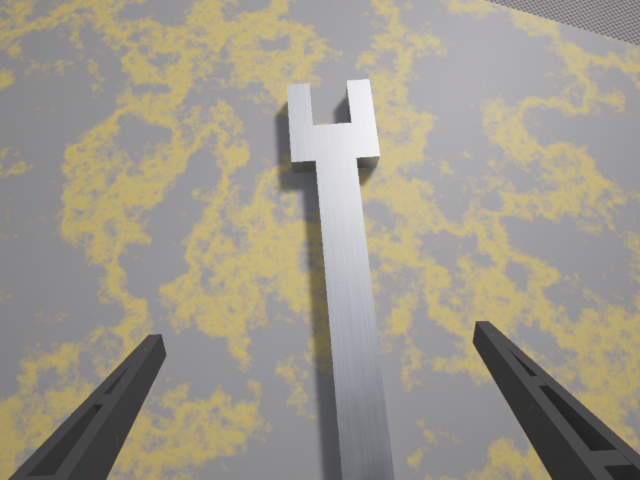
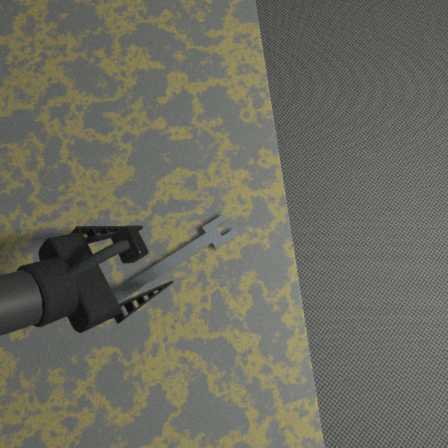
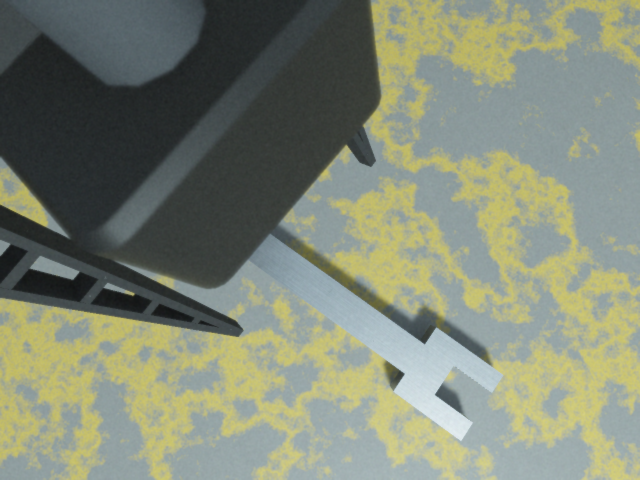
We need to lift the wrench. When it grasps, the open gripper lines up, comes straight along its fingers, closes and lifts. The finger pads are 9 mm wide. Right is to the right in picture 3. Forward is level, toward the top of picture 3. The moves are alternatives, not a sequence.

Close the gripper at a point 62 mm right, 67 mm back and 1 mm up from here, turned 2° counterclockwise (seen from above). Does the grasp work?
No.

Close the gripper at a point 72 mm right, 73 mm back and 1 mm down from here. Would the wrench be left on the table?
Yes.

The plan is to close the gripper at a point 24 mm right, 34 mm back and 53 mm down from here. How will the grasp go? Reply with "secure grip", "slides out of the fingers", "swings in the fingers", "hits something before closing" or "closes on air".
secure grip

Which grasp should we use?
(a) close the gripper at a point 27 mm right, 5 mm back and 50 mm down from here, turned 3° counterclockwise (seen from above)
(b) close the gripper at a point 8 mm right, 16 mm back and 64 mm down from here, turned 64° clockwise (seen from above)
(a)

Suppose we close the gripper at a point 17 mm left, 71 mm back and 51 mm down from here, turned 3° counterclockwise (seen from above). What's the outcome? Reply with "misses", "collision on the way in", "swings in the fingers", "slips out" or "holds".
collision on the way in

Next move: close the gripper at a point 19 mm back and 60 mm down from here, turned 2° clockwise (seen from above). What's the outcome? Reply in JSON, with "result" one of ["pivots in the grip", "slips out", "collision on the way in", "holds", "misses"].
{"result": "collision on the way in"}
